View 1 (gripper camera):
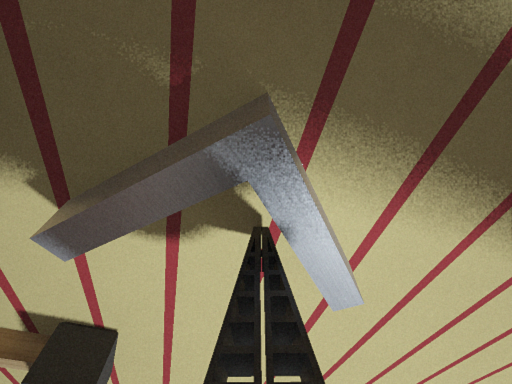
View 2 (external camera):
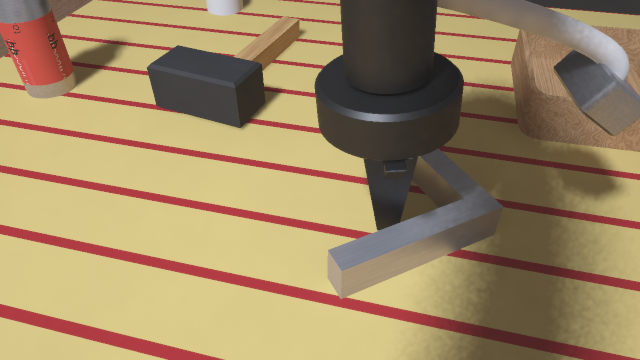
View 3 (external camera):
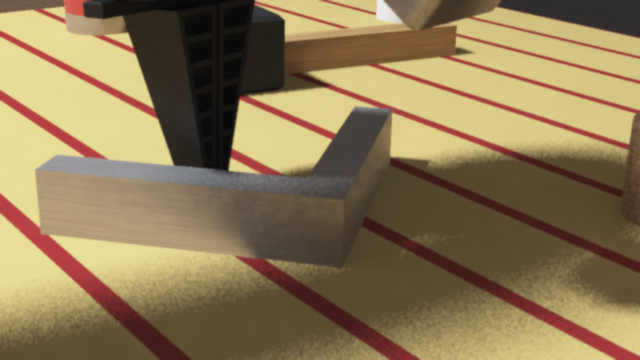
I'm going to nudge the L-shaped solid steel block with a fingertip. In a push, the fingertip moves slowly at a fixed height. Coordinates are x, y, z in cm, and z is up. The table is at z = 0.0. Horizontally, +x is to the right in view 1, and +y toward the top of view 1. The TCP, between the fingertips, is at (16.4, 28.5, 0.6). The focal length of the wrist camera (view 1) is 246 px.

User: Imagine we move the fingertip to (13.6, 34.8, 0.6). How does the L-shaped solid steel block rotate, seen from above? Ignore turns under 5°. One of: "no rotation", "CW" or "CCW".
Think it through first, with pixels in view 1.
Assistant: The push goes from (261, 235) to (198, 132).
In view 1, it goes mostly up.
The center of mass is at (235, 209). Projected to the push's height, it's at (236, 199).
The push's line passes through the center of mass.
Pushing up, through the center of mass, slides it with almost no turn.
Answer: no rotation
